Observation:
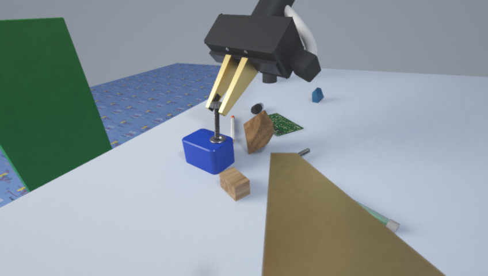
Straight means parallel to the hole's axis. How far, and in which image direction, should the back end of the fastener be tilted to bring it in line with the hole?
6° to the left

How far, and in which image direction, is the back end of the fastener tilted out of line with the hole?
6° to the right

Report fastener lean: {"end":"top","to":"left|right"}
{"end":"top","to":"right"}

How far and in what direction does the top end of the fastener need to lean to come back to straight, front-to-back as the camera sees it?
7° toward the camera

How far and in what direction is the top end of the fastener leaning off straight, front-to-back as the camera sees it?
7° away from the camera
